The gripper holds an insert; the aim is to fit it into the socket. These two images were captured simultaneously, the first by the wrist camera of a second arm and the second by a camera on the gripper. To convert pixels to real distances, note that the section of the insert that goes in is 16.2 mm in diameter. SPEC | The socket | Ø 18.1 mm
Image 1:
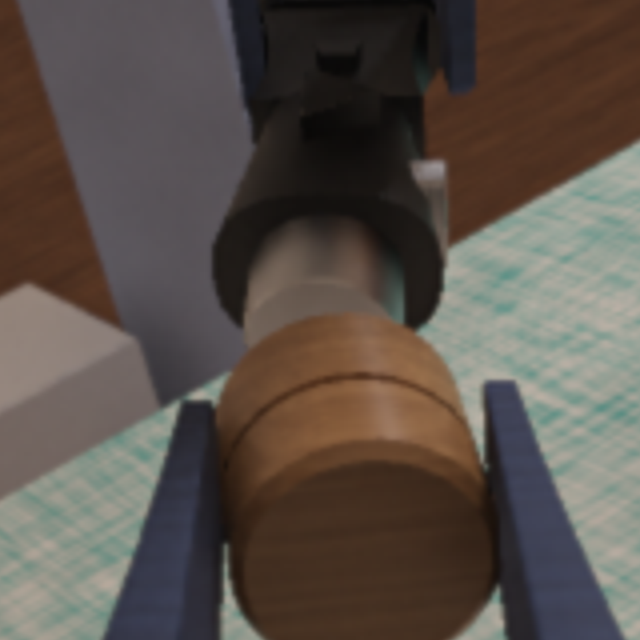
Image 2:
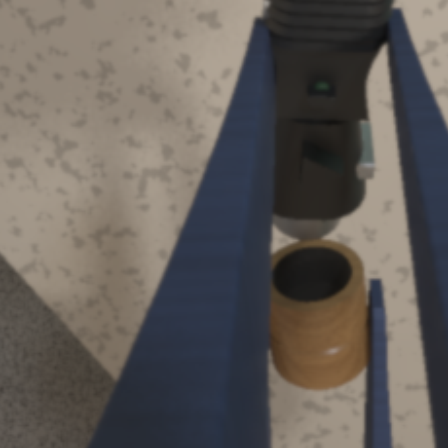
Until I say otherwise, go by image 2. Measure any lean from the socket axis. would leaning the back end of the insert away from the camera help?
yes

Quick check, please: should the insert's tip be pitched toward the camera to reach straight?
Yes

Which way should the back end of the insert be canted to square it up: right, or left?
It should be canted left.

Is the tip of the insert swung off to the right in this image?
No.

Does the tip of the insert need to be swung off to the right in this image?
Yes.
